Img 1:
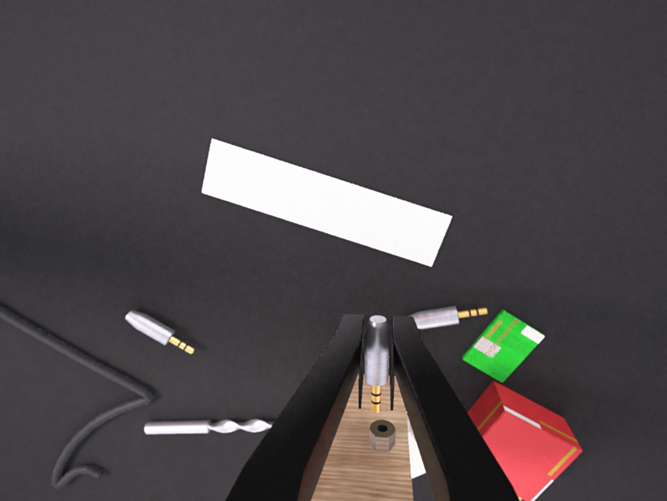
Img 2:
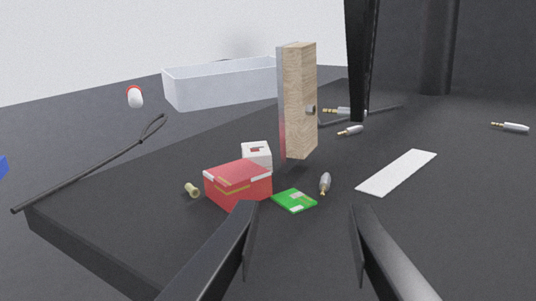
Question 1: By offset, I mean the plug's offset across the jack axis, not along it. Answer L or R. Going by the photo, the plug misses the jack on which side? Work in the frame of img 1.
L
